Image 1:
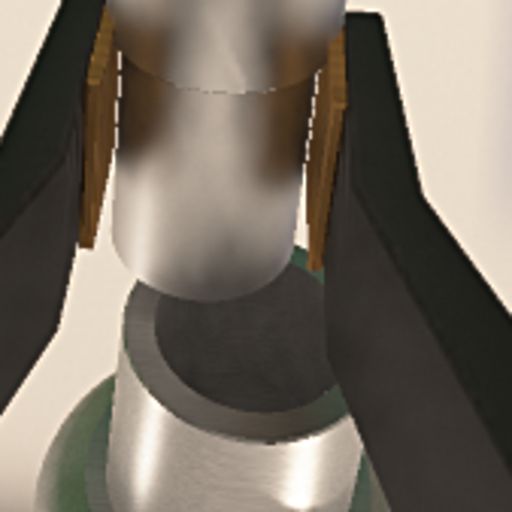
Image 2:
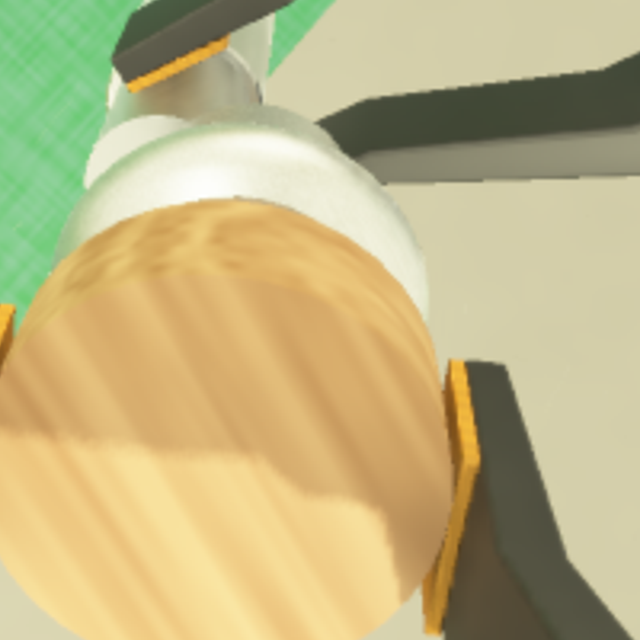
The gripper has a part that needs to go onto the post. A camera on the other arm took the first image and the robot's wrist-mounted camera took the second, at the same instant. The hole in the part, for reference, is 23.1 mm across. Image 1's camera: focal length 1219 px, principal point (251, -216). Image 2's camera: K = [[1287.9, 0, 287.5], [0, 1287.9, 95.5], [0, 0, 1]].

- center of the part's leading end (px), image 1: (253, 327)
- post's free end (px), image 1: (203, 228)
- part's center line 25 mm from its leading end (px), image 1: (228, 478)
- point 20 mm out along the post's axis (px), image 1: (191, 347)
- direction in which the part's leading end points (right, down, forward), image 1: [0.12, -0.92, -0.38]
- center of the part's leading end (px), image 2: (253, 199)
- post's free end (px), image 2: (161, 186)
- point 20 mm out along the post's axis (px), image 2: (143, 252)
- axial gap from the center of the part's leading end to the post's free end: 2.6 mm
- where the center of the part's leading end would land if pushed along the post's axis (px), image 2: (254, 191)
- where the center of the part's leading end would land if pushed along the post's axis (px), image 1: (255, 310)
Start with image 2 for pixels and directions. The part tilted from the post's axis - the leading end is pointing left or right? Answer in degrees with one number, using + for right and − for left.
1
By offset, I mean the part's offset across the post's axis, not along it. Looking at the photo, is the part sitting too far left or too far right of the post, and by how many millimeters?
Too far right, 13.6 mm
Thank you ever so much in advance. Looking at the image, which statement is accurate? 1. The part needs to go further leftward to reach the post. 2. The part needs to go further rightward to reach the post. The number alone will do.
1
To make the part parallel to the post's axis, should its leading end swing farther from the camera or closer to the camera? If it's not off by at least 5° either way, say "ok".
ok
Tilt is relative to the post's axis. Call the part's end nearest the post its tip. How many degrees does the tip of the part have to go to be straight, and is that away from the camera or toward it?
2°, toward the camera
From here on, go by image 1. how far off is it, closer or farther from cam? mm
closer, 11.7 mm
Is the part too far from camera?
No
